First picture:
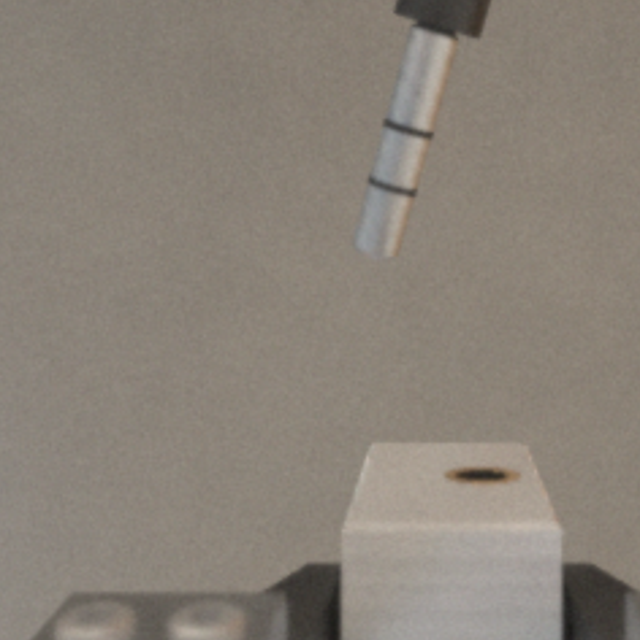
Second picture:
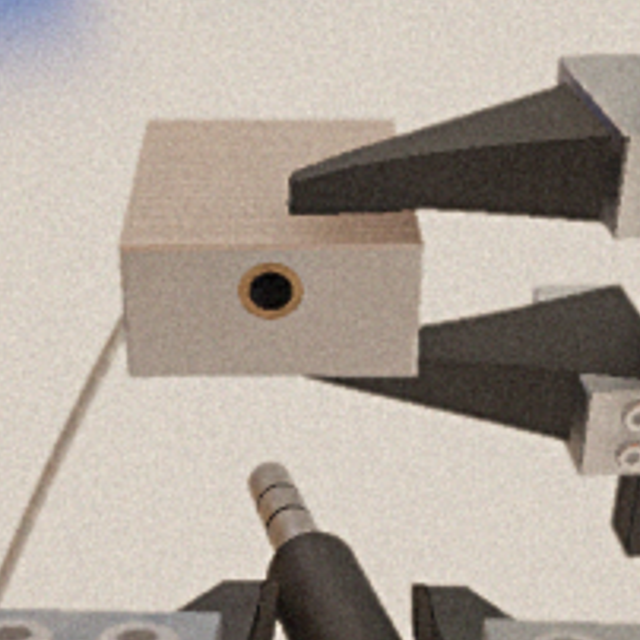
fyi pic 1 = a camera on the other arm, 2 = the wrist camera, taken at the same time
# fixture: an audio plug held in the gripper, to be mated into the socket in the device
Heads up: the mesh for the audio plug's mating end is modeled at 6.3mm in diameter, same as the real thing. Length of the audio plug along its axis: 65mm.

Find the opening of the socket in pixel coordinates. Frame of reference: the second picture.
(270, 291)

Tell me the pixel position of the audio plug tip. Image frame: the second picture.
(268, 480)

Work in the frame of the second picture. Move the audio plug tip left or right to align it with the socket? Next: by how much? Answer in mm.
Right, 0.4 mm

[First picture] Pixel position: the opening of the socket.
(482, 475)

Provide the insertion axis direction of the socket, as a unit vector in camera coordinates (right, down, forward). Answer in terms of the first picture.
[-0.01, 1.00, 0.05]

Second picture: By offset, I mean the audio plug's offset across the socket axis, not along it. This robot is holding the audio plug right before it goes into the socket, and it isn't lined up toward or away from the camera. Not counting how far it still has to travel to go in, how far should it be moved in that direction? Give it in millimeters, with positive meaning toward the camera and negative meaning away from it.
+14.3 mm

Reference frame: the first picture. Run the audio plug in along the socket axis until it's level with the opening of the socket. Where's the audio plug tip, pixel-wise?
(372, 474)

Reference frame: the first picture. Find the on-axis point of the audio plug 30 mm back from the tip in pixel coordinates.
(436, 26)

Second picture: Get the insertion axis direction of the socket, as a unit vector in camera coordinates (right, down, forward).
[-0.06, -0.50, 0.87]

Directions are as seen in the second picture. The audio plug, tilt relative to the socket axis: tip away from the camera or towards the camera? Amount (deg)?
Away, 16°

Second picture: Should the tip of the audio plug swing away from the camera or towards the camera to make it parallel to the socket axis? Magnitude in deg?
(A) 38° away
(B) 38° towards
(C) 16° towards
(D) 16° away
C

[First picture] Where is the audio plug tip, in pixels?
(373, 255)

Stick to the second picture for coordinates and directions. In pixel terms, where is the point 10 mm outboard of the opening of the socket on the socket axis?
(270, 324)

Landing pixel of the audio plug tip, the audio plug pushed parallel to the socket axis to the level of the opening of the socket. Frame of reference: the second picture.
(268, 369)

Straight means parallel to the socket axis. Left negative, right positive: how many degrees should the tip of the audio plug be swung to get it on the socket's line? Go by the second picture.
10°

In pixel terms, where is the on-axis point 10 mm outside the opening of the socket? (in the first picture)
(482, 399)

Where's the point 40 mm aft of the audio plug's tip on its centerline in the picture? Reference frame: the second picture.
(331, 615)

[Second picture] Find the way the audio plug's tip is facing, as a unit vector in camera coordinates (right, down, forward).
[-0.23, -0.24, 0.94]

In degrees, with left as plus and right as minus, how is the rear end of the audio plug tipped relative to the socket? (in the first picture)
-15°

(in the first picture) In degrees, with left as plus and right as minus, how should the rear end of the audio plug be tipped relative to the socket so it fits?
+15°
